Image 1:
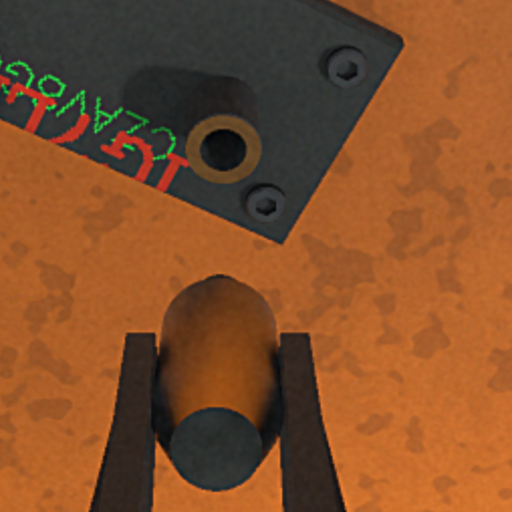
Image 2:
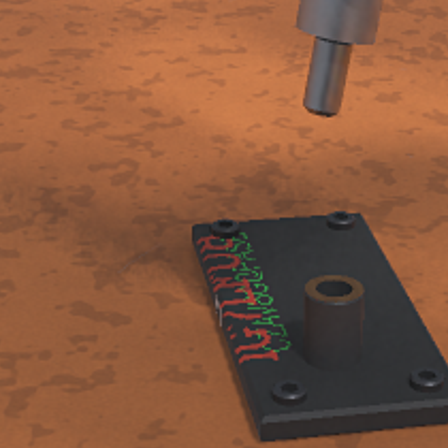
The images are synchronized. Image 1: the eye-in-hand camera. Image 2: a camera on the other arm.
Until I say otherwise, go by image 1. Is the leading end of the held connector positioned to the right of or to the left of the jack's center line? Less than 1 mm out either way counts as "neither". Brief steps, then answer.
Tip at [220, 296], jack at [223, 149]
Gap along the axis ≈ 28.6 mm
Pushed straight in, it lands at [219, 173]
Its miss has a component of 3.7 px left
Scale that way ≈ 8.14 px/mm
Offset = 3.7 / 8.14 = 0.5 mm
Answer: neither
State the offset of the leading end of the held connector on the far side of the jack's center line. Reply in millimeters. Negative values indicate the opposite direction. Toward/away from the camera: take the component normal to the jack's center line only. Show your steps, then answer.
Image 1: tip at [220, 296], jack at [223, 149]
Image 2: tip at [320, 113], jack at [334, 288]
Let g be the gap along the axis, d the offset away from image 1's camera, and s the offset to the right in image 1
s ≈ -0.5 mm
In image 1 it looks 15.5 mm out along the axis: 0.44 g + 0.9 d = 15.5
In image 2 it looks 24.7 mm out along the axis: 0.89 g - 0.3 d - 0.34 s = 24.7
Solving: g = 28.6 mm, d = 3.2 mm
Answer: 3.2
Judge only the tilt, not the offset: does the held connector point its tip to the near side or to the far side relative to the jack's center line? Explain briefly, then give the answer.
Tip at [220, 296]
30 mm back along its center line: [217, 409]
If it were straight, that would be at [220, 478]
The difference has a component of 63.4 px to the near side
At about 9.24 px/mm, that's 63.4 / 9.24 = 6.9 mm
Its back end leans asin(6.9 / 30) = 13° that way, so its tip points to the far side
Answer: Far side
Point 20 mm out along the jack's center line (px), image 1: [223, 229]
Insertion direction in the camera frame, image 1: [0.00, -0.49, 0.87]
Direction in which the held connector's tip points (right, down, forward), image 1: [0.01, -0.28, 0.96]
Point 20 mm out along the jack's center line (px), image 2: [338, 166]
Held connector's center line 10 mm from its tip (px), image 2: [333, 41]
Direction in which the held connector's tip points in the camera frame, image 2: [-0.20, 0.87, 0.46]
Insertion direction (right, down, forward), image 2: [-0.03, 0.80, 0.60]
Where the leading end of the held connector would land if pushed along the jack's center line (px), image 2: [316, 293]
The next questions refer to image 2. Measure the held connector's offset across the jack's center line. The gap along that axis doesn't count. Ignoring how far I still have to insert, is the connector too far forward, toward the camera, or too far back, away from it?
It's too far forward.
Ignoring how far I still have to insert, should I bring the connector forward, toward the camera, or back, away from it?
I should bring it back.
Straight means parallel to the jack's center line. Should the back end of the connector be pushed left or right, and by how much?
Left, 10°
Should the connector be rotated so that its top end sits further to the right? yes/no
no
